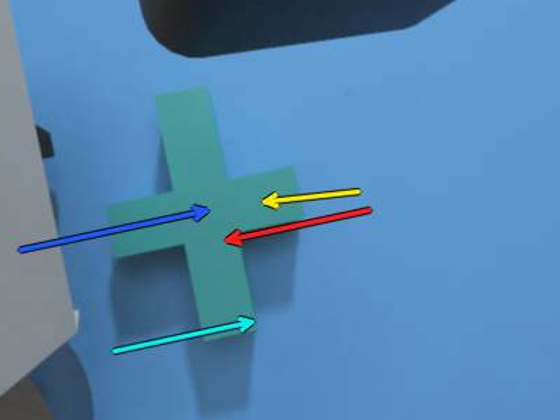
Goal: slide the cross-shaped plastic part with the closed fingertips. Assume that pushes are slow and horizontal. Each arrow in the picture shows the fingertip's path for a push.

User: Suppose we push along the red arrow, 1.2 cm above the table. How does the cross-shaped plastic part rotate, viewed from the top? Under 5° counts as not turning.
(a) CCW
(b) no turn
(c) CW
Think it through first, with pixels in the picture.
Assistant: The push goes from (369, 210) to (228, 240).
In the picture, it goes mostly left.
The center of mass is at (208, 210).
The push's line passes below the center of mass.
Pushing left, below the center of mass, turns it clockwise.
Answer: c
